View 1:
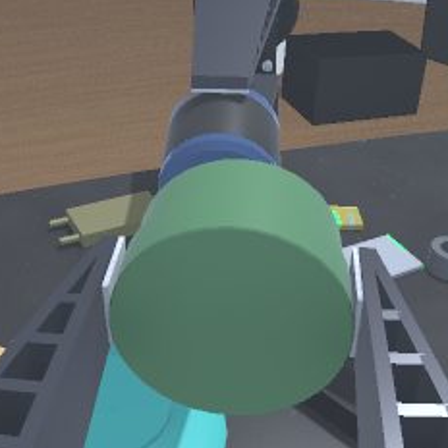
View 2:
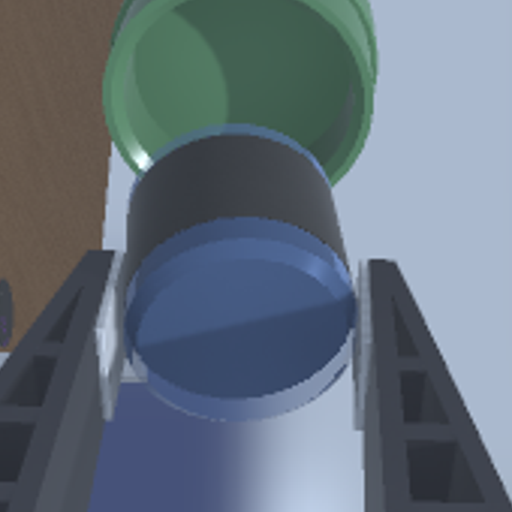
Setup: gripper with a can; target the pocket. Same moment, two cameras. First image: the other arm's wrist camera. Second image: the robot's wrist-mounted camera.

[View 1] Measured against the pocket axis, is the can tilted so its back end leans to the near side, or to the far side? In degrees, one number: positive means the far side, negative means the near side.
-7
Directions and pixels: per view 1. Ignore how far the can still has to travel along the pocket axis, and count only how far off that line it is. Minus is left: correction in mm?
7.3 mm
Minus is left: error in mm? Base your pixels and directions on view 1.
-7.3 mm
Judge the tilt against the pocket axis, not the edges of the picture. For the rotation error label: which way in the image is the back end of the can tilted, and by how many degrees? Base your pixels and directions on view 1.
Left, 3°
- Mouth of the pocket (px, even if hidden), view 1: (239, 249)
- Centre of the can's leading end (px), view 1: (219, 196)
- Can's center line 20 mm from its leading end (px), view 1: (222, 155)
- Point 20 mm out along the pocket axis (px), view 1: (244, 207)
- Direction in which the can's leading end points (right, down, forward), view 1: [-0.04, 0.67, -0.74]
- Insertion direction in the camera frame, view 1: [-0.08, 0.58, -0.81]
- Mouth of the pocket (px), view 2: (237, 103)
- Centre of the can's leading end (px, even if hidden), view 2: (229, 206)
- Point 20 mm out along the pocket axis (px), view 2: (229, 154)
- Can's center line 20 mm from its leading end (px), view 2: (236, 277)
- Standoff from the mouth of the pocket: 25.1 mm
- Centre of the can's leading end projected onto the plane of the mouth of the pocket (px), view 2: (239, 138)
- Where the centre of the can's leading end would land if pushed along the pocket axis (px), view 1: (210, 246)
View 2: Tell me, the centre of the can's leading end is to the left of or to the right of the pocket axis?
Right
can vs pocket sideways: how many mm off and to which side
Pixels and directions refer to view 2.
1.3 mm, right
